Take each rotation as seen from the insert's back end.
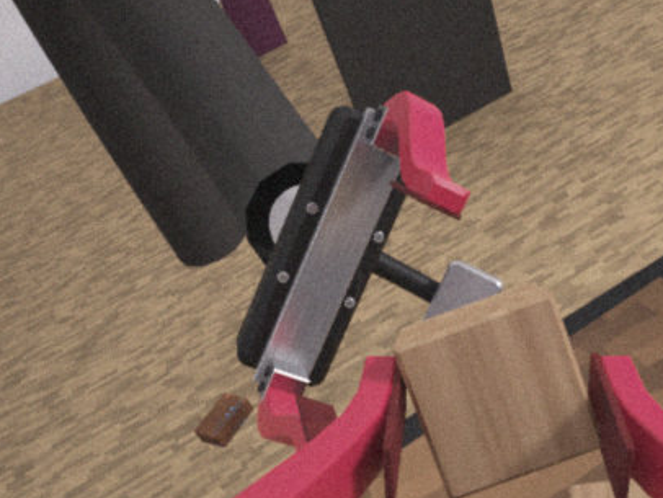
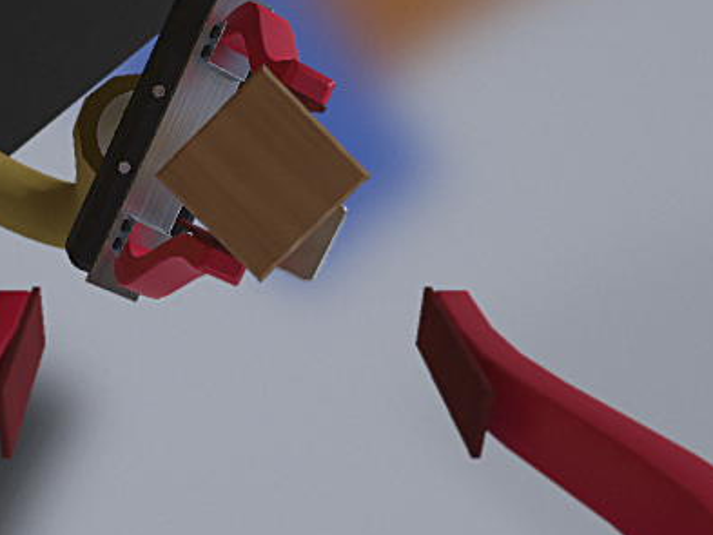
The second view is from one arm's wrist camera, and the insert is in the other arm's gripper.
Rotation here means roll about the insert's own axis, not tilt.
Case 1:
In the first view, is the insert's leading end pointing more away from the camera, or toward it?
away
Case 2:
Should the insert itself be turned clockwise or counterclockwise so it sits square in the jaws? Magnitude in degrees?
clockwise, 20 deg
